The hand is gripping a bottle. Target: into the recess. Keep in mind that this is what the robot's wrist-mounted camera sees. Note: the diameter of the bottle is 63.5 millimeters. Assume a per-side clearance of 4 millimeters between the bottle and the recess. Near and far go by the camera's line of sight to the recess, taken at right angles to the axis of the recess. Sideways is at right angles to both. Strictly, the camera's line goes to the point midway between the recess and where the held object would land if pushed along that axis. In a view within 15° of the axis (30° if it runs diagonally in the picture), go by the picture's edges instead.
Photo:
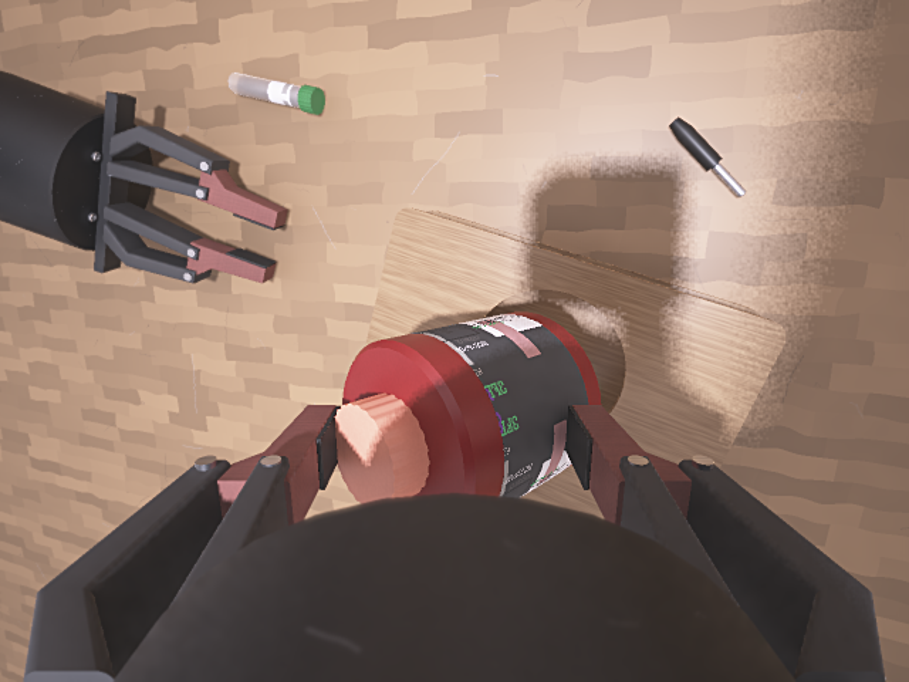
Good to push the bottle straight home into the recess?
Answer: No. Swing the bottle's rear end 25 deg to the right and 13 deg toward the viewer, pivoting on its leading end. Then guide it straight in.
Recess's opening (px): x=543, y=367
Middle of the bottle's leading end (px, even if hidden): x=531, y=390
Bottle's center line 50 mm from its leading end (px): x=437, y=427
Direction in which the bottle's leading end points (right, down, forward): [0.72, -0.17, 0.67]
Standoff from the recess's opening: 32 mm
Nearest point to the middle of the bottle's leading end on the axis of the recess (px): x=531, y=388
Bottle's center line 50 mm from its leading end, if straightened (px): x=503, y=442
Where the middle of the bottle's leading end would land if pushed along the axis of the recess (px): x=542, y=368
